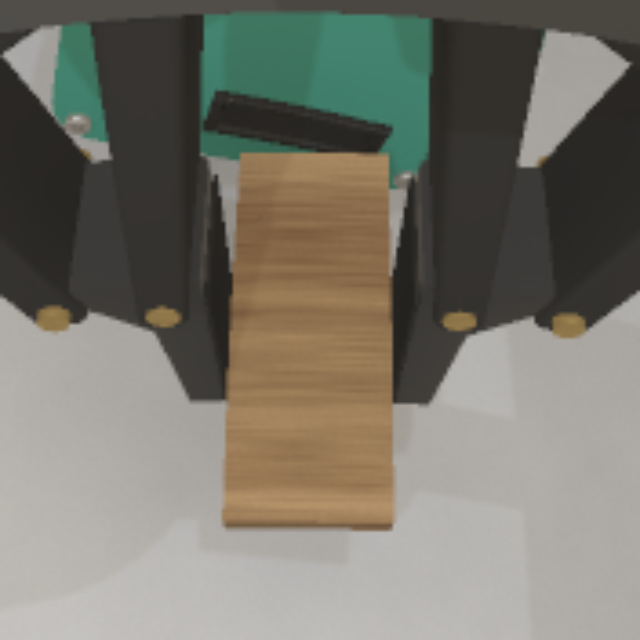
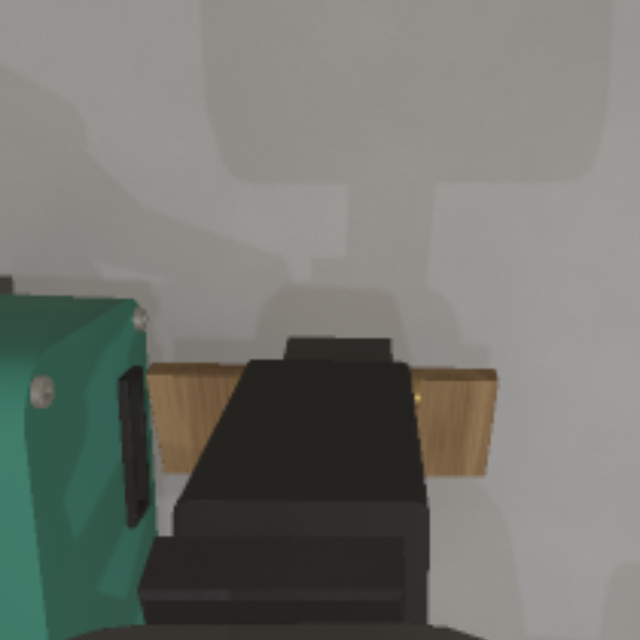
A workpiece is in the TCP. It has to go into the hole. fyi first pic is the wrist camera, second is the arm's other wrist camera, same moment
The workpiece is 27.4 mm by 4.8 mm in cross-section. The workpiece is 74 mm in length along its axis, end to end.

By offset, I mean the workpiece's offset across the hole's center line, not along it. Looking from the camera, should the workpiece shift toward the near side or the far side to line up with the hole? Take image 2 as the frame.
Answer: Near side

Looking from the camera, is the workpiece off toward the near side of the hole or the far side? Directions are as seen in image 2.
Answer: Far side

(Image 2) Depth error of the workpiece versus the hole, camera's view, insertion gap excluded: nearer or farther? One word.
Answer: farther

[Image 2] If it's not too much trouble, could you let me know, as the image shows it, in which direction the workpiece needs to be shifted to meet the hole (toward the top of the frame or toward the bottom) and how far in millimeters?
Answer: Toward the bottom of the frame, 5.8 mm
